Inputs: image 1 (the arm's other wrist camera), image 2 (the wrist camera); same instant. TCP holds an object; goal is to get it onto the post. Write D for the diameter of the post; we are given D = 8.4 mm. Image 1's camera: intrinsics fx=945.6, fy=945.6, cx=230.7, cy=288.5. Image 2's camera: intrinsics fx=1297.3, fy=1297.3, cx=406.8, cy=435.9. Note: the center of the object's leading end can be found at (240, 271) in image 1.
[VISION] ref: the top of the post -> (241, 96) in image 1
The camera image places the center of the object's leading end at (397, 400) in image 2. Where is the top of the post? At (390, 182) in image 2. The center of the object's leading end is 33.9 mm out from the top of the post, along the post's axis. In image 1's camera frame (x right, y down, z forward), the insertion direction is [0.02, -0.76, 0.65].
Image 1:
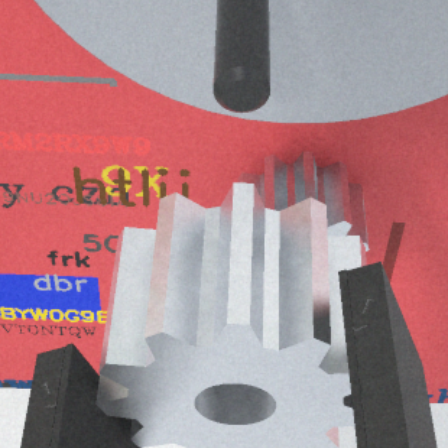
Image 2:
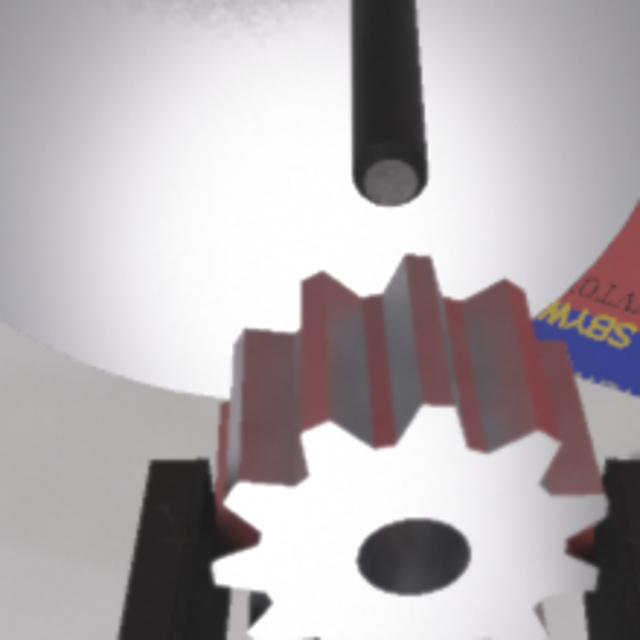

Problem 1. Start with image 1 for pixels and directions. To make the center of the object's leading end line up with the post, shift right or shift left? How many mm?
0.1 mm left
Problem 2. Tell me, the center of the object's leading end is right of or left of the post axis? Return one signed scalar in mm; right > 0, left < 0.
0.1
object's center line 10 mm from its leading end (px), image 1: (237, 339)
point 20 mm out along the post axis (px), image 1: (240, 191)
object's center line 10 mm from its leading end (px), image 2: (405, 479)
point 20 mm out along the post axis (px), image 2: (395, 301)
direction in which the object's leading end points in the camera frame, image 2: [-0.07, -0.67, 0.74]
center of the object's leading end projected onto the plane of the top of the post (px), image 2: (389, 181)
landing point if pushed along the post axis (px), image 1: (242, 96)
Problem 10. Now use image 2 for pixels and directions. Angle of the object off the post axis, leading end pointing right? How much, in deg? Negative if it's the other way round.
-2
